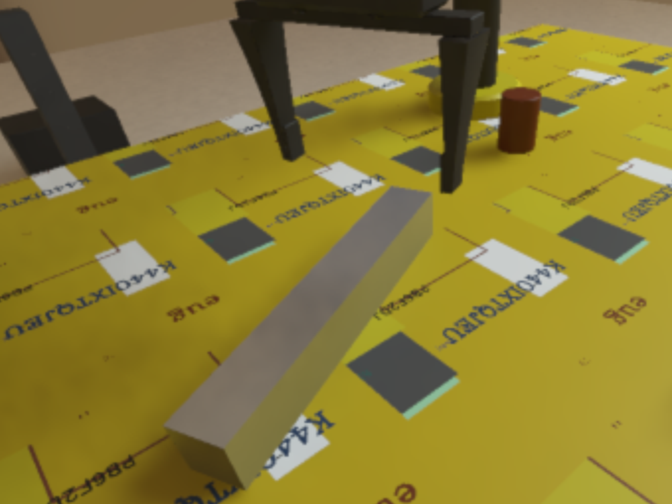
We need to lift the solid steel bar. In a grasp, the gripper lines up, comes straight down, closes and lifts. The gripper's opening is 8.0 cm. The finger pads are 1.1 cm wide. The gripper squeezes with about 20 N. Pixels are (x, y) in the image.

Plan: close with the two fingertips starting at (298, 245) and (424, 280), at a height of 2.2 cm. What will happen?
It swings in the fingers, since they grip too far from its center of mass.
